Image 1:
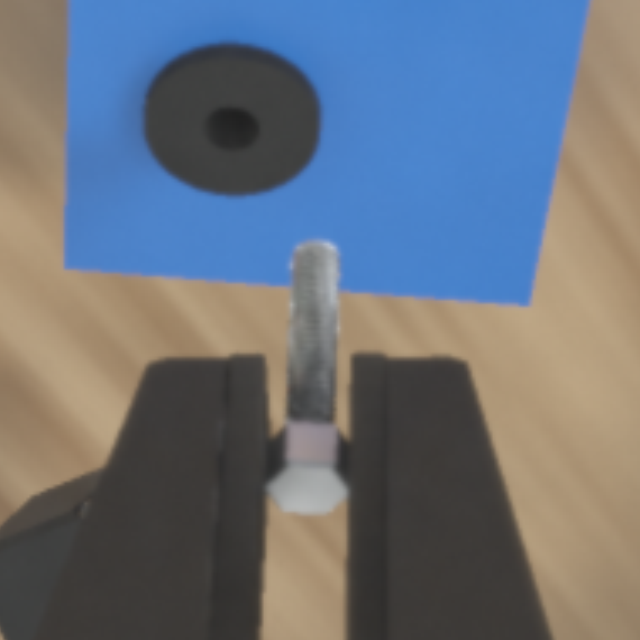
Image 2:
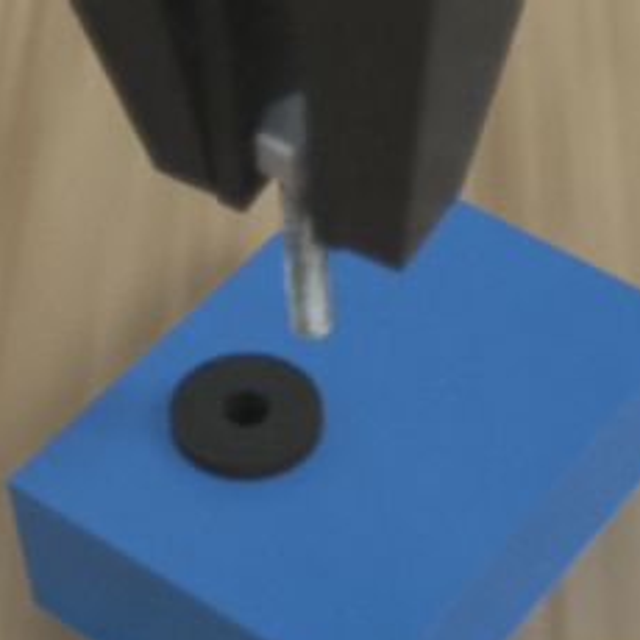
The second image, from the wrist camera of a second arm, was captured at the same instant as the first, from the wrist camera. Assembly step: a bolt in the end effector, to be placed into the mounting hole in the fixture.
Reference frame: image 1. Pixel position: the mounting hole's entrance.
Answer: x=231, y=129

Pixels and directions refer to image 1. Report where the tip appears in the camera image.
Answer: x=315, y=255

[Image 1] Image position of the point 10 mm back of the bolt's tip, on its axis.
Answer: x=311, y=378

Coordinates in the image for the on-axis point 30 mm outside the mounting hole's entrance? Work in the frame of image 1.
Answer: x=199, y=467

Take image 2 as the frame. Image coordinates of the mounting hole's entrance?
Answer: x=245, y=408

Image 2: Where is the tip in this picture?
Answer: x=310, y=323

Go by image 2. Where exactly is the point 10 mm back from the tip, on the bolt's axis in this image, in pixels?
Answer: x=303, y=219

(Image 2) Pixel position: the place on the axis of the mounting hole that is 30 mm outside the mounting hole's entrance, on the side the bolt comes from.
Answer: x=227, y=79

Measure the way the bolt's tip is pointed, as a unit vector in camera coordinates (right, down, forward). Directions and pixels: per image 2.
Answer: [0.02, 0.49, 0.87]

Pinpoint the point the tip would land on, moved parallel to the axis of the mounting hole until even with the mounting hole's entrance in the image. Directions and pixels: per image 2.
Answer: x=311, y=440

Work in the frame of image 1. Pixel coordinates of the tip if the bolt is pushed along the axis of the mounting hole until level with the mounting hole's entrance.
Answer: x=321, y=131

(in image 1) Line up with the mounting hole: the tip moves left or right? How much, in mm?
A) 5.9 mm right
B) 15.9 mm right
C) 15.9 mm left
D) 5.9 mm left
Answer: D

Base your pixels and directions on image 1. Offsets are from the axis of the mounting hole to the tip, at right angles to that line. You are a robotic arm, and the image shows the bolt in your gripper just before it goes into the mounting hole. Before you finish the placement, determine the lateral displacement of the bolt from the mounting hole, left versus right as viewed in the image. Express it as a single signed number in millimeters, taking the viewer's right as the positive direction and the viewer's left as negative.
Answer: +5.9 mm

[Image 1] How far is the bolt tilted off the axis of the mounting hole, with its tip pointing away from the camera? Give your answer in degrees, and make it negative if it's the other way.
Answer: -4

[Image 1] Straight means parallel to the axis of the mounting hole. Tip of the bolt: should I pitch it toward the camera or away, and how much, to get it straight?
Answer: Away, 4°

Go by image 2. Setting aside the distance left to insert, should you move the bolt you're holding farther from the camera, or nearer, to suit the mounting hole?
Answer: Farther

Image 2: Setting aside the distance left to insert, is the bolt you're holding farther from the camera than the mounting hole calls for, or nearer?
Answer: Nearer
